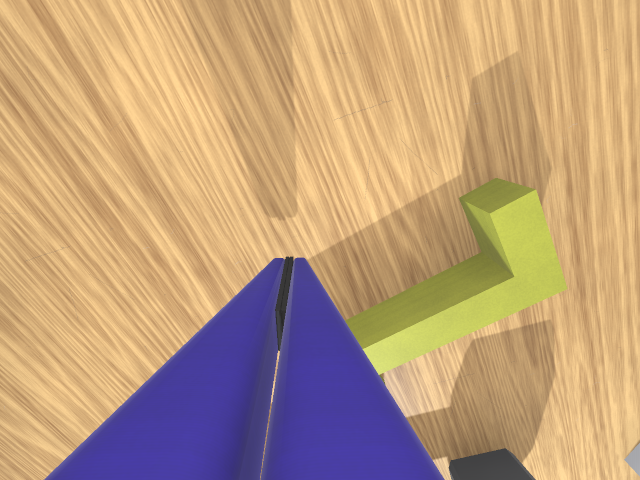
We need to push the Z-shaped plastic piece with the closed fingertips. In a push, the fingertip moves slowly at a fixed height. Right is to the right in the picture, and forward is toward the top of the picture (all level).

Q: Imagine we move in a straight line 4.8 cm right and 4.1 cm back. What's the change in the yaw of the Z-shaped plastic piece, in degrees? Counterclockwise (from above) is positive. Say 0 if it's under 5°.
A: 23
